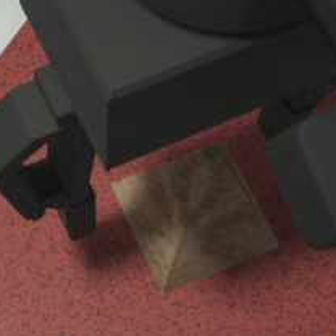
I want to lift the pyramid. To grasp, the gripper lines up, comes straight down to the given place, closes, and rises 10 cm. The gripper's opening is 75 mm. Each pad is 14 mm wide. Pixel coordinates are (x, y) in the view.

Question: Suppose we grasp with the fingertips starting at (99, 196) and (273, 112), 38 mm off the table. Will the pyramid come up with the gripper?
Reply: Yes.
